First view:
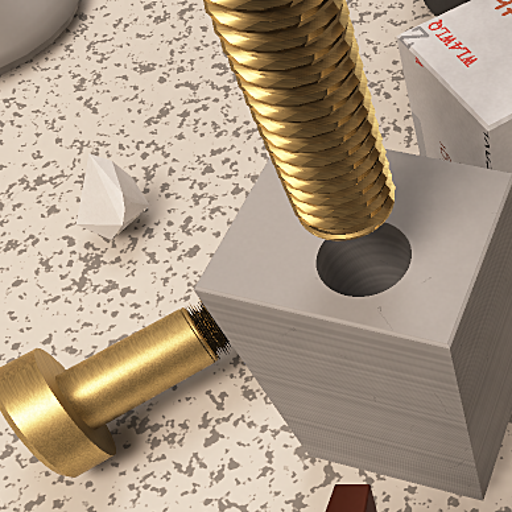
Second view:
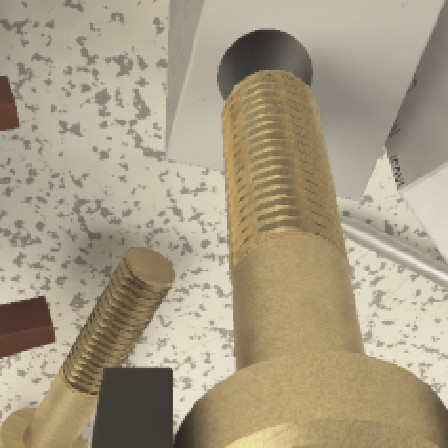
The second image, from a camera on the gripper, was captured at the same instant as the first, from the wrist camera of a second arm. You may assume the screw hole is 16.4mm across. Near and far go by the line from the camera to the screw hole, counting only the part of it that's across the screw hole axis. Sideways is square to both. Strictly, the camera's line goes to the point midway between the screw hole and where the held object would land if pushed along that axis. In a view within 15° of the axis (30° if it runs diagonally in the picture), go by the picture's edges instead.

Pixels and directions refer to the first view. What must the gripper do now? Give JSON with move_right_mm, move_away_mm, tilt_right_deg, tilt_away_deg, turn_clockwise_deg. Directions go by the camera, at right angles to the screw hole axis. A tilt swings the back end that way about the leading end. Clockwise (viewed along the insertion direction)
{"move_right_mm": -0.1, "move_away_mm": 0.0, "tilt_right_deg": 0, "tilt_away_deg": 0, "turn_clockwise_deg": 0}
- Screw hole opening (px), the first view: [364, 257]
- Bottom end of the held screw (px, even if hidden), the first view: [346, 203]
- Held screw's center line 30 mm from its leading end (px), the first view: [288, 35]
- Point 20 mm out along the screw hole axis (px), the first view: [335, 173]
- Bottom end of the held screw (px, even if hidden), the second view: [269, 114]
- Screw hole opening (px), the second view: [264, 76]
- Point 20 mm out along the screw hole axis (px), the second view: [271, 133]
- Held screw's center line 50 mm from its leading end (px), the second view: [292, 299]
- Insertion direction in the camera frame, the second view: [0.00, -0.72, 0.69]
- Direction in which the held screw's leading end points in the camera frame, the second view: [0.00, -0.72, 0.69]
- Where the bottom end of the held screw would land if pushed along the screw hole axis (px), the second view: [264, 77]
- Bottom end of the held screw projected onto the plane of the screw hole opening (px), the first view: [364, 257]
